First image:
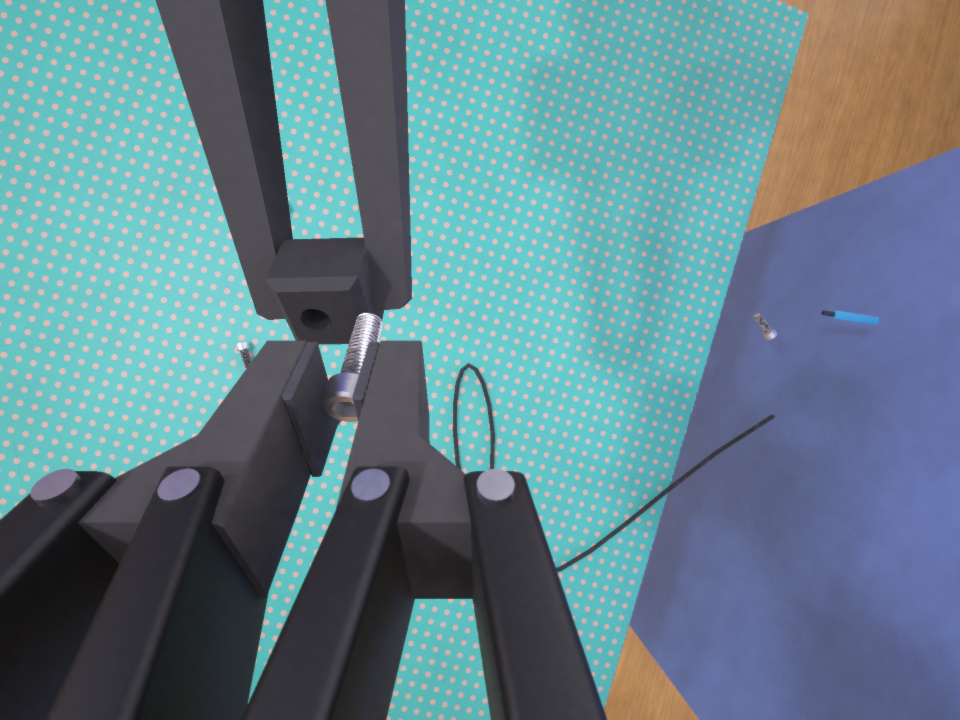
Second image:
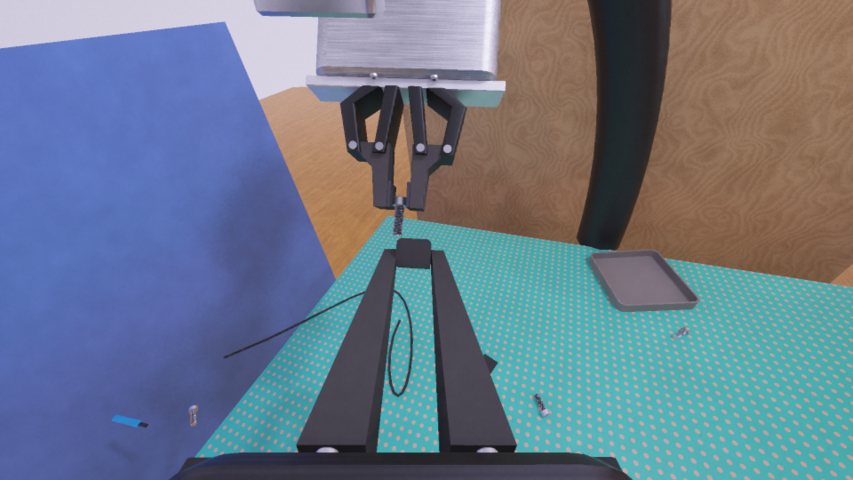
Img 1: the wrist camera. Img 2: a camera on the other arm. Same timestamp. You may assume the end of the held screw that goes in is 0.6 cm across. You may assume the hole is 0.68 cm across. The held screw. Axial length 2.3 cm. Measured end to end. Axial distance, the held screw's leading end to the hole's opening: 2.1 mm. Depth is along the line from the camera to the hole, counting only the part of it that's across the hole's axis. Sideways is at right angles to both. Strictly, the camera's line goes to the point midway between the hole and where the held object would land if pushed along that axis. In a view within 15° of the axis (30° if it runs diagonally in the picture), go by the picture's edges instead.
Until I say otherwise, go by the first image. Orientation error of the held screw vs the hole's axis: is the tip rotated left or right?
right
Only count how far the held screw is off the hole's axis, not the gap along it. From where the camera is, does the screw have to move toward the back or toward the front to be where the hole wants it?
back
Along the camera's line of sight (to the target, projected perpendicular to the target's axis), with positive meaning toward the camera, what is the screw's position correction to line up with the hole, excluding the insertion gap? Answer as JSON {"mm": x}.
{"mm": -6.3}
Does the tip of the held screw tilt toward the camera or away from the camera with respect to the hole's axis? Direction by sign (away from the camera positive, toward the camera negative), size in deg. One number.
0
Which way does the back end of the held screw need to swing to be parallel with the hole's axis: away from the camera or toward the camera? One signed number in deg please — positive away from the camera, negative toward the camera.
0
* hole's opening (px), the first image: (315, 320)
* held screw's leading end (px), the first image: (369, 322)
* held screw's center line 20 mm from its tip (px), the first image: (350, 395)
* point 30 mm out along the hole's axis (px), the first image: (277, 436)
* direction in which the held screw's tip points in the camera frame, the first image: [0.03, -0.75, 0.67]
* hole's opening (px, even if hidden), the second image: (418, 240)
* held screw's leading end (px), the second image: (397, 235)
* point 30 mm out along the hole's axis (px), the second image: (421, 192)
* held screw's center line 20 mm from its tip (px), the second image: (400, 203)
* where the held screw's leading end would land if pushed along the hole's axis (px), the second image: (396, 239)
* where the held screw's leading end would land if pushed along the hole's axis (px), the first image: (371, 315)
